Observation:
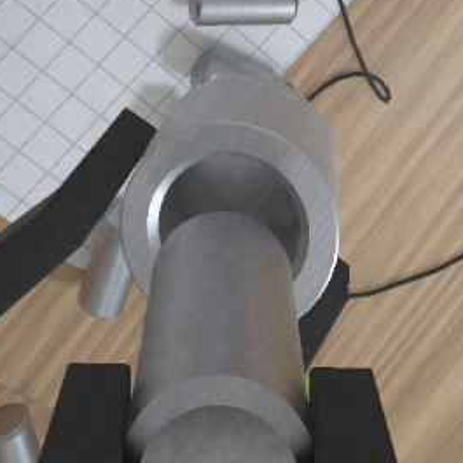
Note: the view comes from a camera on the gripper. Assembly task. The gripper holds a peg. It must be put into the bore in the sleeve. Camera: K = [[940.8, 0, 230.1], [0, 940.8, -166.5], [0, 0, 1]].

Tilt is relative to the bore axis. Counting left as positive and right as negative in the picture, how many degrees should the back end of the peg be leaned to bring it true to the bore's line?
7°
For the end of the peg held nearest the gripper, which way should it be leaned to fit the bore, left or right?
left
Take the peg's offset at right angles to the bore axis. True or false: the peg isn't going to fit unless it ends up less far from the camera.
True
